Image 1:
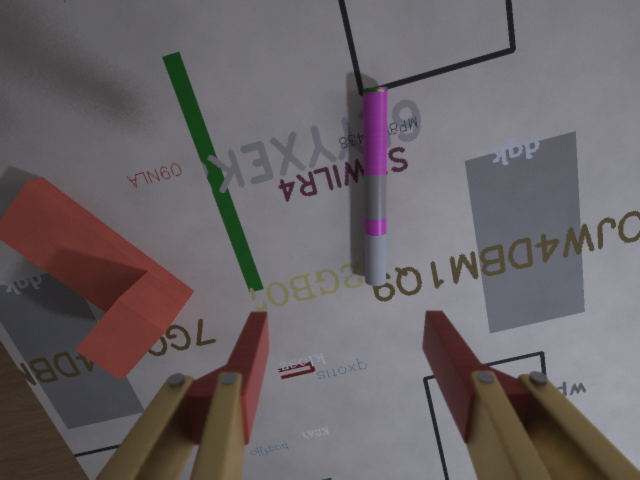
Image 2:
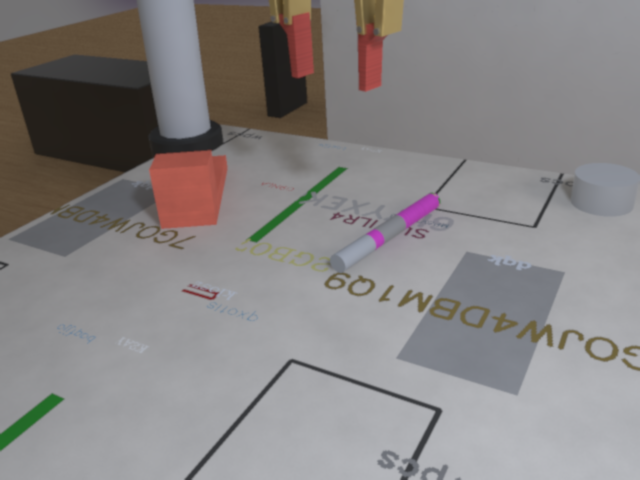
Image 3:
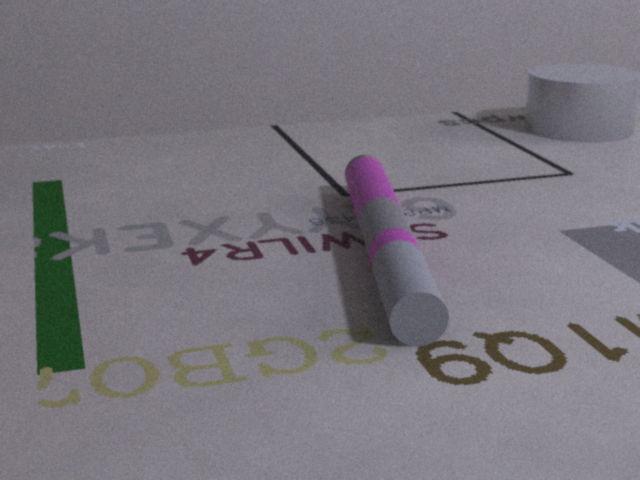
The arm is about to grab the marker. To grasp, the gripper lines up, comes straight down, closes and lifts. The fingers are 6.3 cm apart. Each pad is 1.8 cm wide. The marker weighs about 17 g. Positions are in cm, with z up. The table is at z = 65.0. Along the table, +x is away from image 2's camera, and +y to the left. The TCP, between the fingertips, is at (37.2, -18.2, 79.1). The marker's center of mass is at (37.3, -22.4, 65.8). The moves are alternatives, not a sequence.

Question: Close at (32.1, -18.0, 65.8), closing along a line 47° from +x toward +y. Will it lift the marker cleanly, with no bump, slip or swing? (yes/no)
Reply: yes

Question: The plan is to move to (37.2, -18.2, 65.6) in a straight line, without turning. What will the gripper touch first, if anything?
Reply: The marker

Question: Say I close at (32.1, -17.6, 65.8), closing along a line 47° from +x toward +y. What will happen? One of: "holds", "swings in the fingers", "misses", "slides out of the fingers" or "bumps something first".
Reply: holds

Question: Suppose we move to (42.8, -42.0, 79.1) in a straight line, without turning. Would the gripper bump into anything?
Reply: No.

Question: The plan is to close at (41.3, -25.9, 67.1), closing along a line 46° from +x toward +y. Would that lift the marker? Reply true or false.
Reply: false

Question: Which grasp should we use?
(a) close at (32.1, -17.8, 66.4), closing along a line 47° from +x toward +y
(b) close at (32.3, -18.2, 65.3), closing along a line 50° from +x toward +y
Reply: (b)

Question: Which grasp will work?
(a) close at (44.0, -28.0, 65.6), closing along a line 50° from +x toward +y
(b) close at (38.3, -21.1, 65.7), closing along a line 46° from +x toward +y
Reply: (b)

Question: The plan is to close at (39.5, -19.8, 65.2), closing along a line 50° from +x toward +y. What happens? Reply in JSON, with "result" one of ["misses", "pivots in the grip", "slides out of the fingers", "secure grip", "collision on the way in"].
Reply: {"result": "collision on the way in"}

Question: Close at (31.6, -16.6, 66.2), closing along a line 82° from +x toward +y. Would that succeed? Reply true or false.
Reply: false

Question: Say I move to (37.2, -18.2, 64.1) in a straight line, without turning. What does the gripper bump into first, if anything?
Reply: The marker
